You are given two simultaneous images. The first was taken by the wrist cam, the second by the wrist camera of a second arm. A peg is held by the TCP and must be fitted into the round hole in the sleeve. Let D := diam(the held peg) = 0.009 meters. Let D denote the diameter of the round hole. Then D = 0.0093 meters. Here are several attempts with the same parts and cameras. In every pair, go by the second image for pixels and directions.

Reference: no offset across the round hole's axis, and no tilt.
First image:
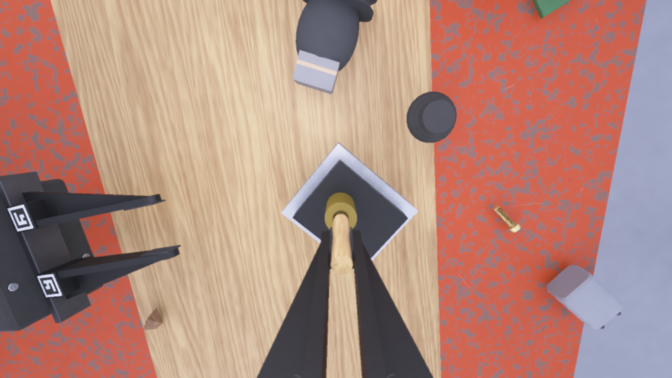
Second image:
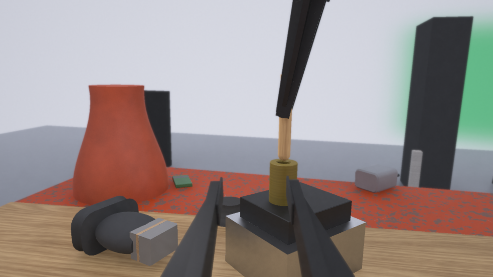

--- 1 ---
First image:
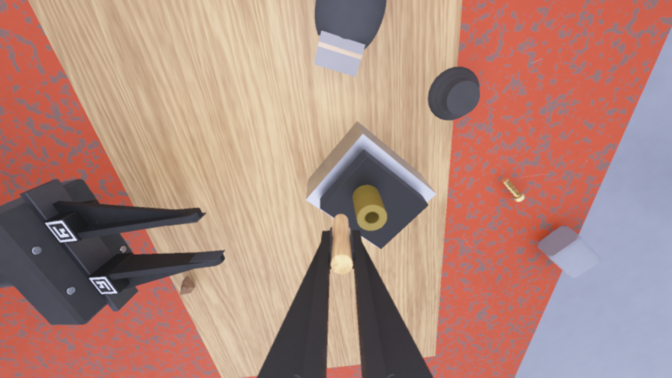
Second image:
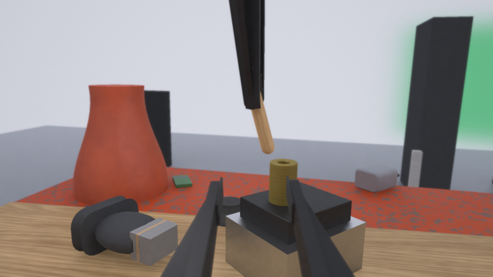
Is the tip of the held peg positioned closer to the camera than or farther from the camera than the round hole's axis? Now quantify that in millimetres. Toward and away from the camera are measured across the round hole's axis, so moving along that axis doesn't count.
closer, 20 mm
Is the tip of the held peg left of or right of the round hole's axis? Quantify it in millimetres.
left, 10 mm
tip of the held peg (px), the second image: [269, 153]
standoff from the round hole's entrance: 11 mm

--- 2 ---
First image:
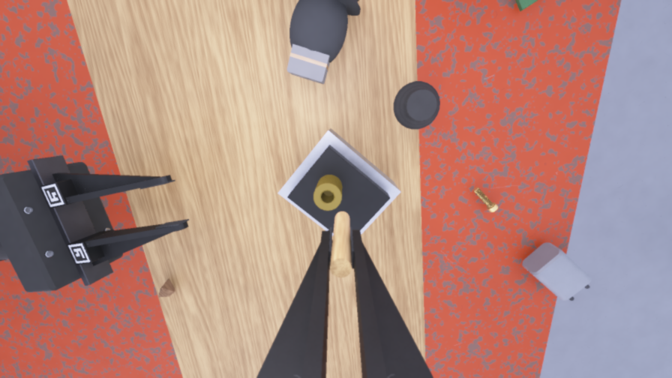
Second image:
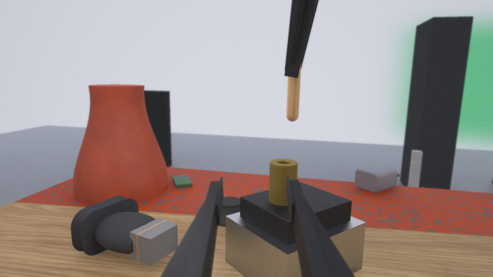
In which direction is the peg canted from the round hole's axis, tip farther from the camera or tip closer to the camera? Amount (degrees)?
0°
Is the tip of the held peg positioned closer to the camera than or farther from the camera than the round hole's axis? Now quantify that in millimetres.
farther, 10 mm
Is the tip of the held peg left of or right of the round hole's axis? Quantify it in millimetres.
right, 5 mm
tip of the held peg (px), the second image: [292, 121]
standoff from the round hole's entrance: 29 mm

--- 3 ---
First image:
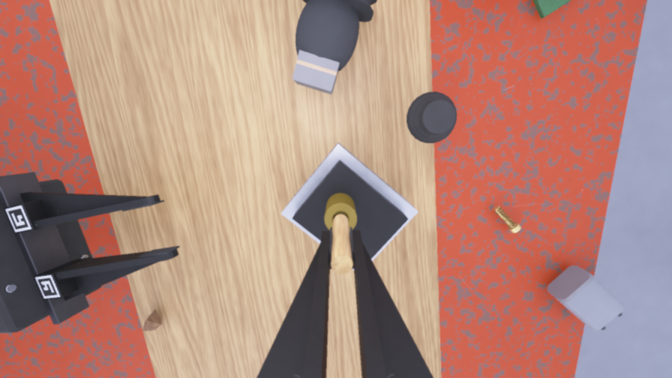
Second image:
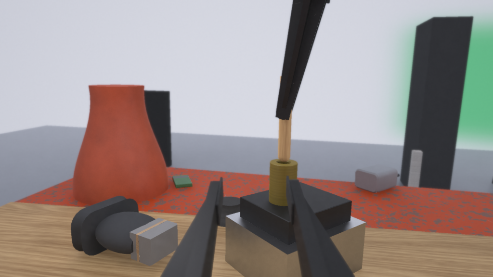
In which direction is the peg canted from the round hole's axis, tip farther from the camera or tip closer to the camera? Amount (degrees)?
0°
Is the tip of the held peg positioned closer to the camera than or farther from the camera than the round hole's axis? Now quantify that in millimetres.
0 mm
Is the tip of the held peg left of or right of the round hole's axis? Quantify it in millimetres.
0 mm
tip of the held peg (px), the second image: [283, 161]
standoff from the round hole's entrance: 0 mm

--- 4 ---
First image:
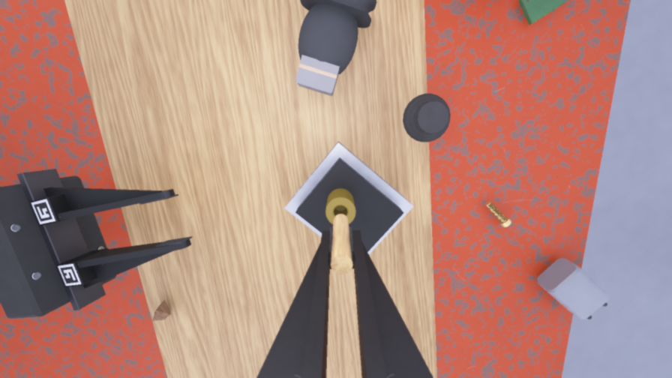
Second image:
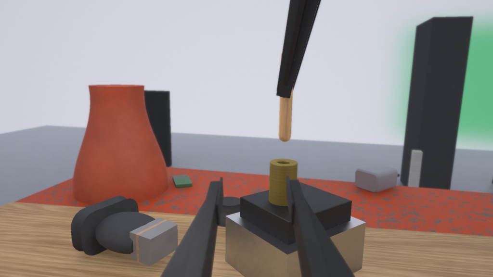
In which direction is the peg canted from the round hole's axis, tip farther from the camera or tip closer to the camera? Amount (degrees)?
0°
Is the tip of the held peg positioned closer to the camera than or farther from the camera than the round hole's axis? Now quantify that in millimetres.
0 mm
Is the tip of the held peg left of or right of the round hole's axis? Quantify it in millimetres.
0 mm
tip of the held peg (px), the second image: [284, 141]
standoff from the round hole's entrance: 15 mm

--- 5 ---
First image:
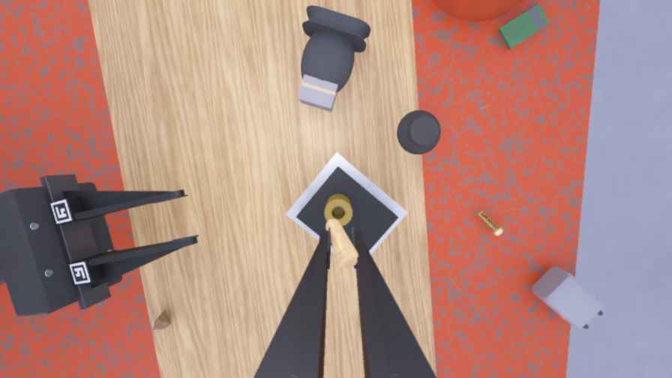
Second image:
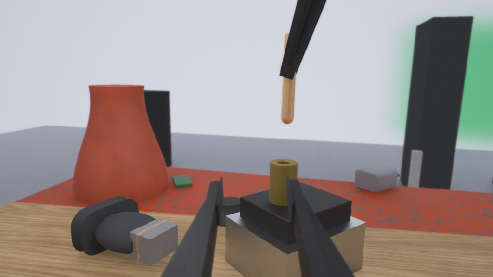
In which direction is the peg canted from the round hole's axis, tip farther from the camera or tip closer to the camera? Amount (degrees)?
closer, 7°
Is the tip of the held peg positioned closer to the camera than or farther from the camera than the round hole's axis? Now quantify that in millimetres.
closer, 4 mm
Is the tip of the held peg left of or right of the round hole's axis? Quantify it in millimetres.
right, 1 mm
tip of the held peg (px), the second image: [287, 124]
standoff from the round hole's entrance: 29 mm
